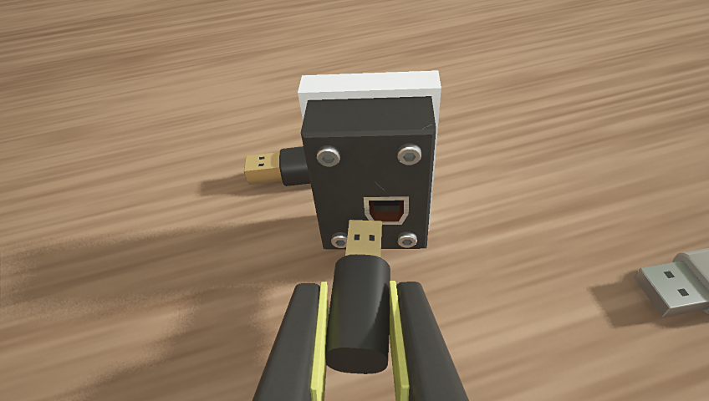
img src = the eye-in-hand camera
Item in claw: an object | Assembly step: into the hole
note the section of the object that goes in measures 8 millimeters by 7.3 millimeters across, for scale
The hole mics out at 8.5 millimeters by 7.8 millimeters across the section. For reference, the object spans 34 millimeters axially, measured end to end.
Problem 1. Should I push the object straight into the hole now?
No. Roll the object 3° anticlockwise, as seen from its rear end. Move the object 5.1 mm to the right and 4.1 mm toward the viewer. Then push it straight in.
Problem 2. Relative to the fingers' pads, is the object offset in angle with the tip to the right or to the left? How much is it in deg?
Right, 5°
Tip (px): (365, 229)
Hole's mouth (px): (386, 211)
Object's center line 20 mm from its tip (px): (360, 298)
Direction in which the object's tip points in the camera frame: [0.07, -0.70, 0.71]
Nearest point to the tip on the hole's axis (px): (386, 219)
